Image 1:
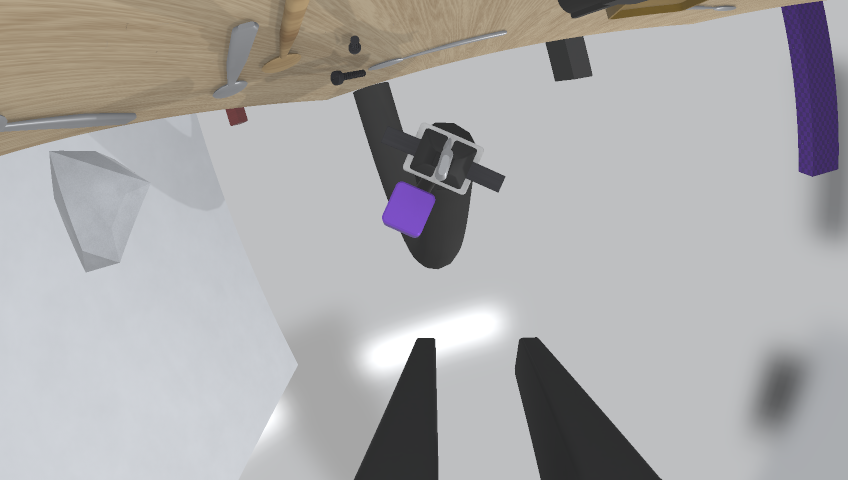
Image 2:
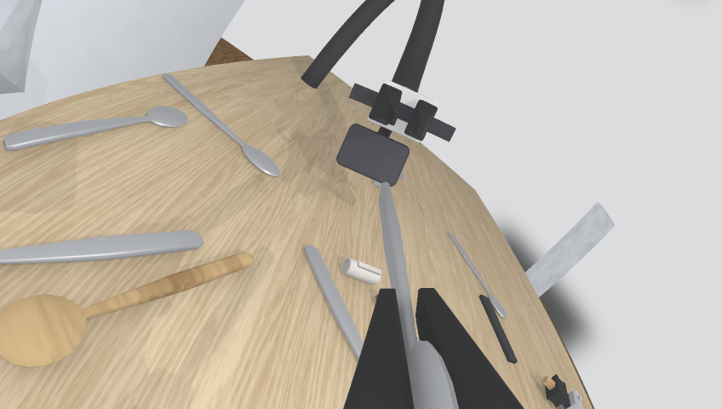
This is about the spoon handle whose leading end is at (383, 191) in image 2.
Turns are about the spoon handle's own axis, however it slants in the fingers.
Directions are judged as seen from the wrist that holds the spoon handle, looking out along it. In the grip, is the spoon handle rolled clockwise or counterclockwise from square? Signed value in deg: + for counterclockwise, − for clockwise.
-6
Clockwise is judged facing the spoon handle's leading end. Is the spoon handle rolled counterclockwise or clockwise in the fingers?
Counterclockwise
